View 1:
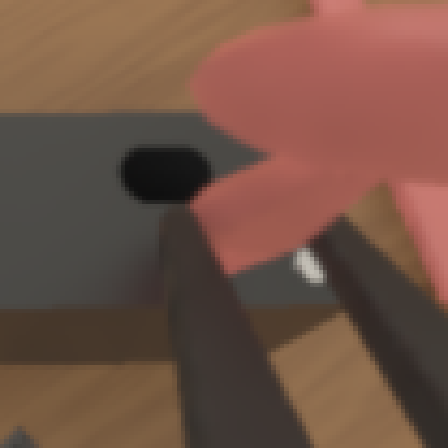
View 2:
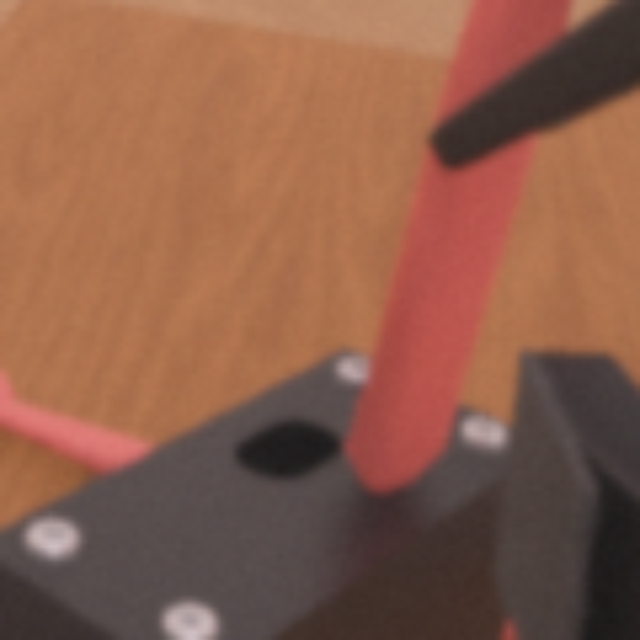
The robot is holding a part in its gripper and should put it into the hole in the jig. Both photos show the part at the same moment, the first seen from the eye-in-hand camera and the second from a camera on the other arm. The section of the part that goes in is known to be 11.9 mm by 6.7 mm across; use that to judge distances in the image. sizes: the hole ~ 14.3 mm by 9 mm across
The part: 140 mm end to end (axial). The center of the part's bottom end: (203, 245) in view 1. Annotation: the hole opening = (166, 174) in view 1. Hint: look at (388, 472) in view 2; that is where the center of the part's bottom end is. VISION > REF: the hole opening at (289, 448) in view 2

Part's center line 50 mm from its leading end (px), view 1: (255, 215)
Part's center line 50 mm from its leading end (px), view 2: (499, 83)
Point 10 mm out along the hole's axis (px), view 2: (302, 369)
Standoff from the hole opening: 0.7 mm
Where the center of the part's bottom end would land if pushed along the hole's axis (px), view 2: (387, 478)
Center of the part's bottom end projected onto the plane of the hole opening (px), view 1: (202, 246)
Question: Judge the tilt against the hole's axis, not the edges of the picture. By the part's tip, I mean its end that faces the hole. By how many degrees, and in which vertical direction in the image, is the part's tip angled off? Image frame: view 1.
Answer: 9° up
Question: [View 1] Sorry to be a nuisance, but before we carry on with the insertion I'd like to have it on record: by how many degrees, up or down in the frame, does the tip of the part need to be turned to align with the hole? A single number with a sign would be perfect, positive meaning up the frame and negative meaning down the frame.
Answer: -9°
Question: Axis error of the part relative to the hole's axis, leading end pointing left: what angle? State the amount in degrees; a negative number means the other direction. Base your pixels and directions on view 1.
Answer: -8
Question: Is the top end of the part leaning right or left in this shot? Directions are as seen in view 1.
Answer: Left.
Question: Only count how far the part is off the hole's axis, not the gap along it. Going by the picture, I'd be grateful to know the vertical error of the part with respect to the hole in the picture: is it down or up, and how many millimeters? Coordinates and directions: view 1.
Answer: Down, 10.6 mm
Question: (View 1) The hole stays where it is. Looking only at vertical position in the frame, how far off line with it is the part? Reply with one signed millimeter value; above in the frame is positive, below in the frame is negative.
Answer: -10.6 mm
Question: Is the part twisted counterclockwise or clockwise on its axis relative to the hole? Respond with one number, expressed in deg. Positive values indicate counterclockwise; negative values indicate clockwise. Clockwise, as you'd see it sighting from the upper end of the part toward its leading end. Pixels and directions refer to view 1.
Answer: -11
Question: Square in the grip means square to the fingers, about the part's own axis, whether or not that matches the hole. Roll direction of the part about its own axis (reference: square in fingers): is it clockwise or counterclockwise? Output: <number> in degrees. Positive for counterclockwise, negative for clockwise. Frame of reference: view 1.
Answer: -11
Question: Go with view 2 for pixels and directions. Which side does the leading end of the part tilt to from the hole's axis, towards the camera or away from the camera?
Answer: Away
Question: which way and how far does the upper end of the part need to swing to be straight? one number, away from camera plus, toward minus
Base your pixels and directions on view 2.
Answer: +11°
